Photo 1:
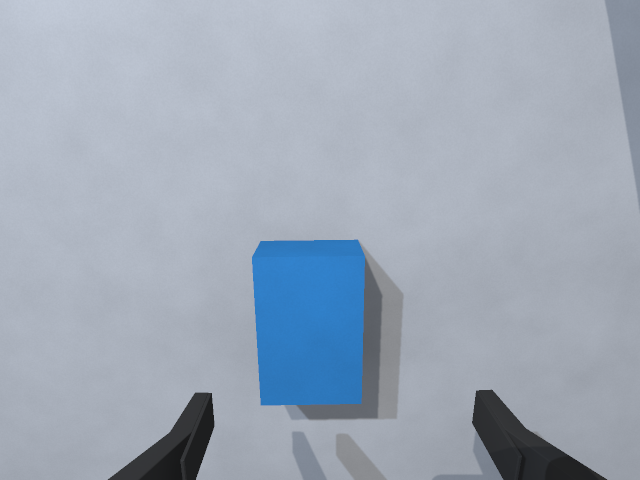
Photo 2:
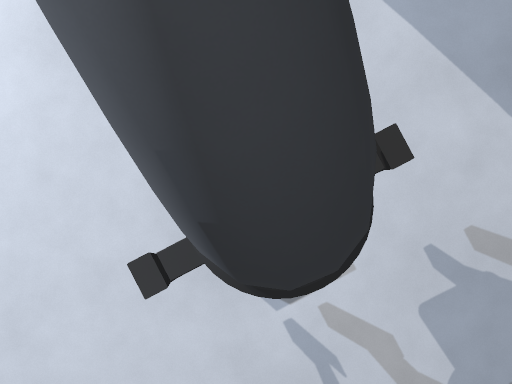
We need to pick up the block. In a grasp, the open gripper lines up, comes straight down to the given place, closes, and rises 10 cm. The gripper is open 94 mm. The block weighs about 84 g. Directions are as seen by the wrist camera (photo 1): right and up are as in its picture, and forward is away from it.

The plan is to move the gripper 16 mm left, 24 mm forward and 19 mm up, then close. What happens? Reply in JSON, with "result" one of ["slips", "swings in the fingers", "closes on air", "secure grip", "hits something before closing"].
{"result": "closes on air"}

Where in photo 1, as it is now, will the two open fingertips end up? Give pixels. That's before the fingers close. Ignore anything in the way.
(191, 339) and (412, 337)

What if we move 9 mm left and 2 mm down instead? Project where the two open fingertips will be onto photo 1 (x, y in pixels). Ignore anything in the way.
(188, 413) and (448, 411)

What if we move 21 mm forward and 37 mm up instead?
(228, 297) and (452, 295)
